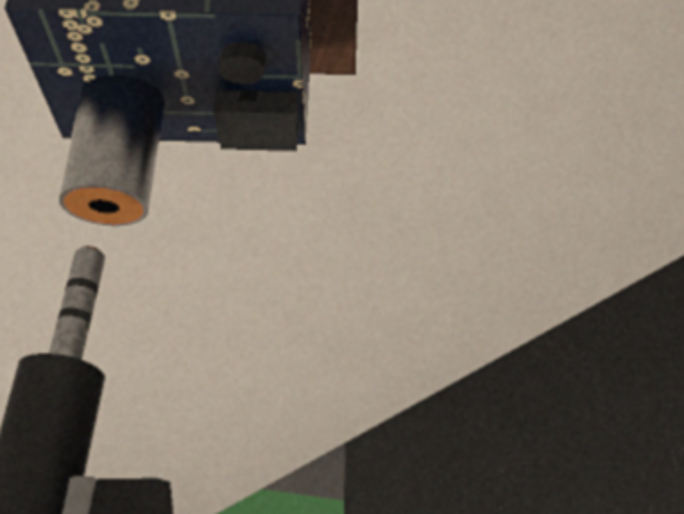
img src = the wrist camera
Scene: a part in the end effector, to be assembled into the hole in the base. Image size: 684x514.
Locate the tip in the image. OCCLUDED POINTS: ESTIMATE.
(91, 251)
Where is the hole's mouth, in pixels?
(103, 206)
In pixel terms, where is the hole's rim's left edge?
(87, 203)
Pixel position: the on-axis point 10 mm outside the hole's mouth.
(89, 287)
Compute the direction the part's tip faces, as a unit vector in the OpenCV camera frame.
[0.09, -0.78, 0.61]
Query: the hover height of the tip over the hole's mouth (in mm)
6 mm
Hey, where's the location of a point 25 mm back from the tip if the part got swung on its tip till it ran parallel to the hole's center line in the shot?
(48, 487)
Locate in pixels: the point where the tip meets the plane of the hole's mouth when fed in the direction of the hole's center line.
(100, 200)
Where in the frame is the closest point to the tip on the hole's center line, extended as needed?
(94, 256)
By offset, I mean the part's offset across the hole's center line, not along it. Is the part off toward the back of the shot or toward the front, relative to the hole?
Toward the front
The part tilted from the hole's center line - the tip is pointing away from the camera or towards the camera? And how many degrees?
Away, 4°
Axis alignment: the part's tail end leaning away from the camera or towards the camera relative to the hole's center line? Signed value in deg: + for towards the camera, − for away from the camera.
4
